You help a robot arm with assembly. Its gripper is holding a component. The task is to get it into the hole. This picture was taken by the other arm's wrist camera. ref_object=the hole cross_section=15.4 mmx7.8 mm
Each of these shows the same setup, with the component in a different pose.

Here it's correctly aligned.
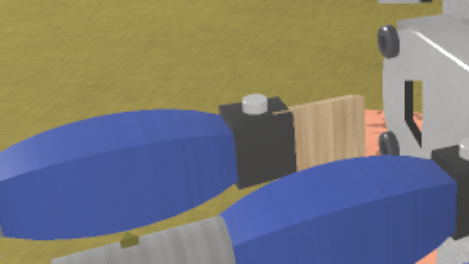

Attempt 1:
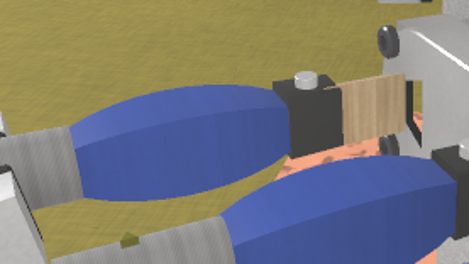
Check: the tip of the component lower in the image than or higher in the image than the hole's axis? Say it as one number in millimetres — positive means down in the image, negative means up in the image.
-3
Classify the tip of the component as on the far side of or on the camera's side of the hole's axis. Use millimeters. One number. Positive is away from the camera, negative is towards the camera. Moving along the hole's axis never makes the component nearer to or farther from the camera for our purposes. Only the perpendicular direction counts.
6
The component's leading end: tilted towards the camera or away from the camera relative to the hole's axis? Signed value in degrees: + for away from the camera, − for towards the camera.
0.0
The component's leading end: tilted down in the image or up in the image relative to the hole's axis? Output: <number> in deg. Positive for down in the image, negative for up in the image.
0.0
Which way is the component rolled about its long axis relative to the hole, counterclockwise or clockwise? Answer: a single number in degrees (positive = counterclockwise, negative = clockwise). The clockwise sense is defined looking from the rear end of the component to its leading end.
0.0

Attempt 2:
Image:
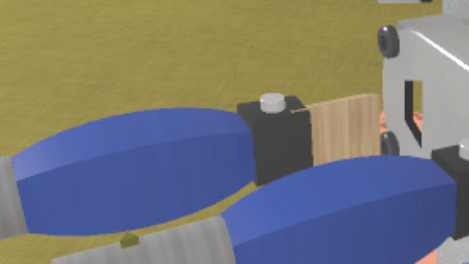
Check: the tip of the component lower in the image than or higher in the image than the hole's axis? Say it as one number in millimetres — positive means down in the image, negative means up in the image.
0
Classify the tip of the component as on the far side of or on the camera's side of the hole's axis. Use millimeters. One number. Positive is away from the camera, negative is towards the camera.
0
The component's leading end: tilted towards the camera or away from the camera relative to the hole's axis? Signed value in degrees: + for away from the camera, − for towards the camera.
0.0
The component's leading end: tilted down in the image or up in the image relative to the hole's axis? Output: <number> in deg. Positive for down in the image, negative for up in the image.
0.0
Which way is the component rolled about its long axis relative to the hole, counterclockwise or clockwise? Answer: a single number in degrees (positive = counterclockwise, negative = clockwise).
0.0

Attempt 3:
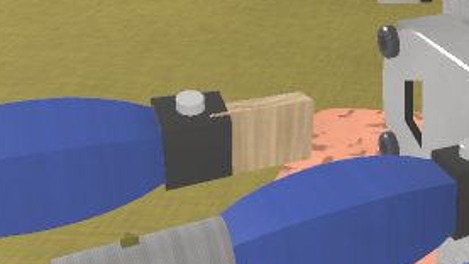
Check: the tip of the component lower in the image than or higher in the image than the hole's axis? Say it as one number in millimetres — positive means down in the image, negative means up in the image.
-2
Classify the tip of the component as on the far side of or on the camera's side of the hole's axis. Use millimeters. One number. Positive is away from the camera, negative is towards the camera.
-6
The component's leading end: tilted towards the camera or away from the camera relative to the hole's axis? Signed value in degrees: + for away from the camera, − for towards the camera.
-1.0
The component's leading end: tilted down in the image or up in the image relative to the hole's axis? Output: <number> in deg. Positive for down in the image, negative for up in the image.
2.2
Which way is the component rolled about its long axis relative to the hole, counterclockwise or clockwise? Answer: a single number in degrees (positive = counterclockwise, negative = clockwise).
-11.5

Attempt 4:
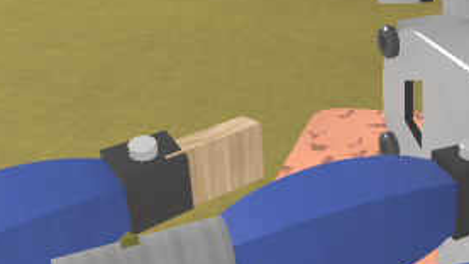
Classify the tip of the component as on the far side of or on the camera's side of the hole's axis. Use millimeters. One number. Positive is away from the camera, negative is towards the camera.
4
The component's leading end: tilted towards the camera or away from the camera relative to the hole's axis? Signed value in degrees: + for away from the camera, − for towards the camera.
8.1
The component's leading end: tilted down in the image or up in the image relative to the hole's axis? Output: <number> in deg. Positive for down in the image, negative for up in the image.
-8.6
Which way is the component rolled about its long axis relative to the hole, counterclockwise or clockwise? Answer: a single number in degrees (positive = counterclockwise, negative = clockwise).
-12.0

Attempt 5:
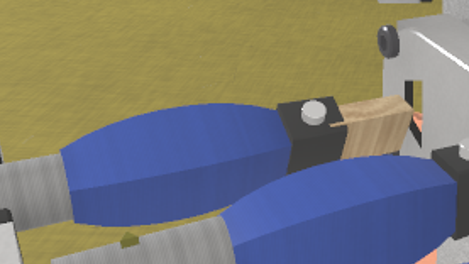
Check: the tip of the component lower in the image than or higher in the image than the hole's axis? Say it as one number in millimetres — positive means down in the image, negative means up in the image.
2
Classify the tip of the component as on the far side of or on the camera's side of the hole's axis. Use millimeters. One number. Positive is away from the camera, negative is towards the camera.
2
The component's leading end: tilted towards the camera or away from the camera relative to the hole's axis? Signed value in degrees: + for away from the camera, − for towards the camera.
0.4
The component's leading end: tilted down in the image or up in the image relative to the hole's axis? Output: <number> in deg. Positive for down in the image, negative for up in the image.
0.9
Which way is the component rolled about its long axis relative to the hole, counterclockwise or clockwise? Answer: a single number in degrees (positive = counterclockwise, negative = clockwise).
-26.3

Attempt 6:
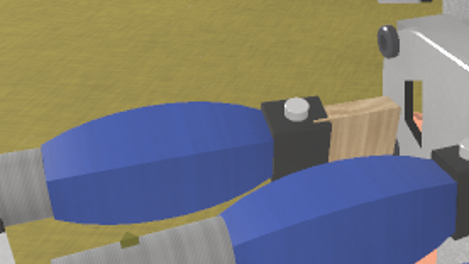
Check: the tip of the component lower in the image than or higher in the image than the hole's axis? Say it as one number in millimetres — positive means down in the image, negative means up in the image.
2
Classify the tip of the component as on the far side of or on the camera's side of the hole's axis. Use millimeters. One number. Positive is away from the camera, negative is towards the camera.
1
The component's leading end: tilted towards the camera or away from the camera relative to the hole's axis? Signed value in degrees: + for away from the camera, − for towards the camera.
-2.7
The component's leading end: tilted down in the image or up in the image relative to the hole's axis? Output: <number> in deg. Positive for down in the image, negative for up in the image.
2.2
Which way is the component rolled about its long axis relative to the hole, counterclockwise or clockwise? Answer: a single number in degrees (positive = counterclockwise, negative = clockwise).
-18.0

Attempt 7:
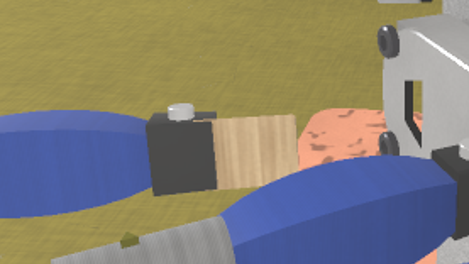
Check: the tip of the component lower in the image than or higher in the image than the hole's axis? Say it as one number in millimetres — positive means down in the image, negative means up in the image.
2
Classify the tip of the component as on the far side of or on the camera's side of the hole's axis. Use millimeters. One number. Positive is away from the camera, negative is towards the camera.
1
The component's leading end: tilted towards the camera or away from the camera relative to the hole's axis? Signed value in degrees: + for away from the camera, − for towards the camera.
-16.8
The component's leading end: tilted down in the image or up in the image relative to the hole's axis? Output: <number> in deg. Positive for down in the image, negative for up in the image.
8.9
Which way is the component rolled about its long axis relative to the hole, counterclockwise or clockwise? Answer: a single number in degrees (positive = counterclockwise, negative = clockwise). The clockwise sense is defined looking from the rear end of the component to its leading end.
11.4
